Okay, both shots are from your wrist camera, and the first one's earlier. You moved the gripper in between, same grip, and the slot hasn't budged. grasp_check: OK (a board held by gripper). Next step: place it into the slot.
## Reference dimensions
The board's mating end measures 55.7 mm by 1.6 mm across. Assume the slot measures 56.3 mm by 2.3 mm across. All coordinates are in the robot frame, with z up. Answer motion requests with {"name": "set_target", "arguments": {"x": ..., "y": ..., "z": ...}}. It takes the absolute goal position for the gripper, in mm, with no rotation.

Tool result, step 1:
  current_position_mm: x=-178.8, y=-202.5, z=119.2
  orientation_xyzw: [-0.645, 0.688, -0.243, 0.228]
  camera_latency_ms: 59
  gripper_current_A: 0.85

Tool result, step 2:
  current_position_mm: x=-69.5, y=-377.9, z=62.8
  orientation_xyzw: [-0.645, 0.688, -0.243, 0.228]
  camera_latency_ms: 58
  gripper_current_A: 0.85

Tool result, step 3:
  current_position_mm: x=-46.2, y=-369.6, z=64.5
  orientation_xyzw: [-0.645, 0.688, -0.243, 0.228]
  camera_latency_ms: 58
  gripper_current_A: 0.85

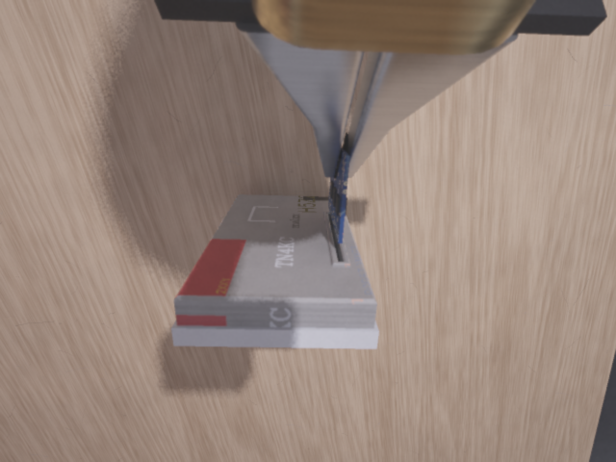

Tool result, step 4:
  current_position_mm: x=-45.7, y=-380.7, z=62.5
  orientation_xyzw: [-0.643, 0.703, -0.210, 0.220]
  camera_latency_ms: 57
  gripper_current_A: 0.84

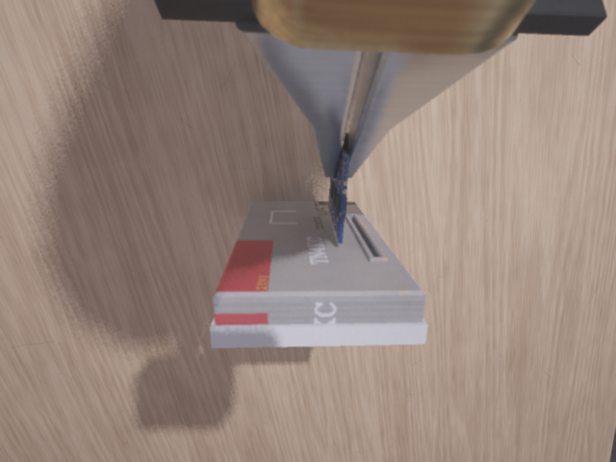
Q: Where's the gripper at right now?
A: x=-45.7, y=-380.7, z=62.5
